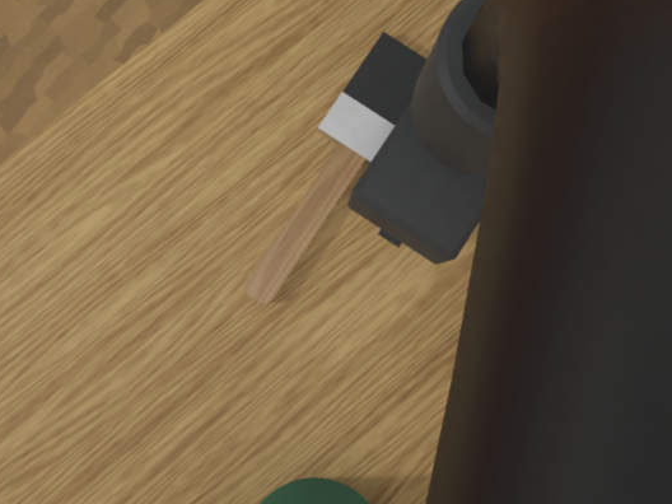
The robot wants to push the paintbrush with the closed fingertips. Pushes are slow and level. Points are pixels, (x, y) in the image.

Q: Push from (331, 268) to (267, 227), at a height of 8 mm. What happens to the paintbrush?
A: It slides, and turns clockwise by about 15° (seen from above).
